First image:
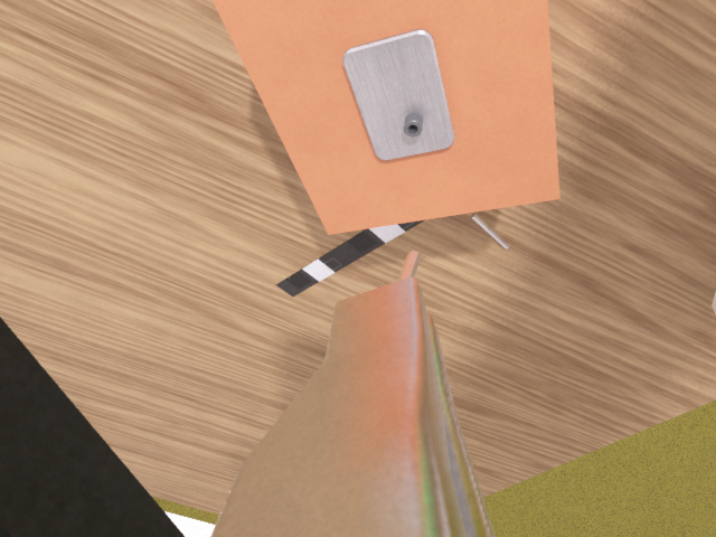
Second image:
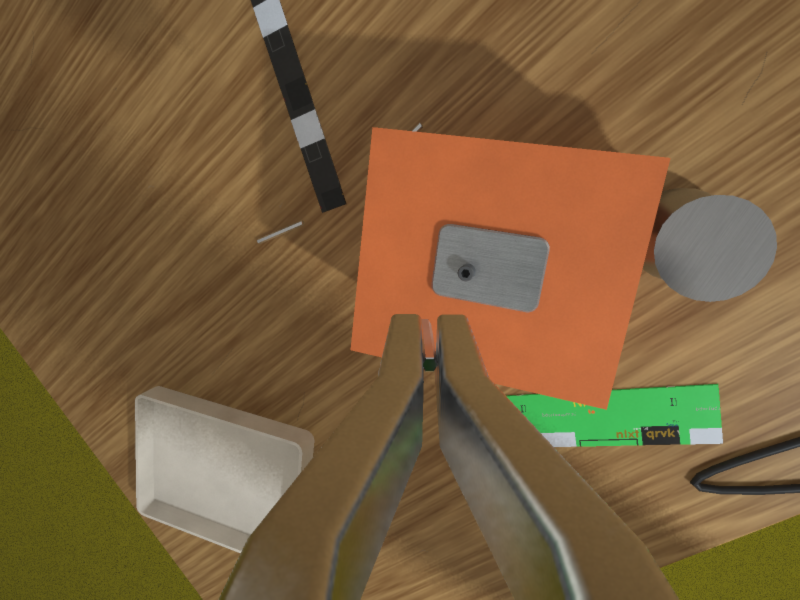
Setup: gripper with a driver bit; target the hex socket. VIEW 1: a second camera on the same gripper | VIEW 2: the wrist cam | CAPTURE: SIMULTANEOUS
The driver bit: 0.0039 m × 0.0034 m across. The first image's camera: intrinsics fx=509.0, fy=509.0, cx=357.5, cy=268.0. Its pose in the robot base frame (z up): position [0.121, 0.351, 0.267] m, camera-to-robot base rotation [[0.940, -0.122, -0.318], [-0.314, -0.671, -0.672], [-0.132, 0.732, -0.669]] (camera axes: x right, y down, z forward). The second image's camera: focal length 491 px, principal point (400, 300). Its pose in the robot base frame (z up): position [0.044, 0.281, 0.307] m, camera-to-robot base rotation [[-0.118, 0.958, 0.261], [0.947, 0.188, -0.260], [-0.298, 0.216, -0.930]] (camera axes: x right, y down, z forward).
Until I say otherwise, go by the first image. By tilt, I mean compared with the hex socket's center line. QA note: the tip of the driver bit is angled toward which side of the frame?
Right
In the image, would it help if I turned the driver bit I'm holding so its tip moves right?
No
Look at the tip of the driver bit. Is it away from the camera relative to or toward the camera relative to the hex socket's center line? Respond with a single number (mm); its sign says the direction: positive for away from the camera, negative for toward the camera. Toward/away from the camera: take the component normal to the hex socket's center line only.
-1
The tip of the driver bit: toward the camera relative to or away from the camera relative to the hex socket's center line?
Toward
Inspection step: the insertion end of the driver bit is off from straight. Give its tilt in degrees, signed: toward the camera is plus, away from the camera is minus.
-14°
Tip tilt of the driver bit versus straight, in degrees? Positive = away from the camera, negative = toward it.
+14°
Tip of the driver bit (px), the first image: (414, 255)
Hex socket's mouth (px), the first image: (412, 129)
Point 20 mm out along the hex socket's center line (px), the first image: (409, 160)
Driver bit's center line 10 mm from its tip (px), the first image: (407, 274)
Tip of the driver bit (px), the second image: (424, 324)
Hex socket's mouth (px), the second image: (465, 273)
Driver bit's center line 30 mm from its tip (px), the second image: (428, 353)
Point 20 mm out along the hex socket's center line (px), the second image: (456, 281)
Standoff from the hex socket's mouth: 68 mm
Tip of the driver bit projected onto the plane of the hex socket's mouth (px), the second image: (463, 283)
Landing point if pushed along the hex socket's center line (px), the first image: (424, 127)
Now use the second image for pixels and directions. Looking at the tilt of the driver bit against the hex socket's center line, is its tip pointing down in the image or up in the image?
Down
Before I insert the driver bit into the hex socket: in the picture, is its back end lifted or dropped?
Lifted
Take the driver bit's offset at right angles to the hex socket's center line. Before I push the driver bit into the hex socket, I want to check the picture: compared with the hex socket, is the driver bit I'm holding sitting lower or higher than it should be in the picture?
lower
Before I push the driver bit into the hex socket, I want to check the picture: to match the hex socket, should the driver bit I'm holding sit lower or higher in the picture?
higher
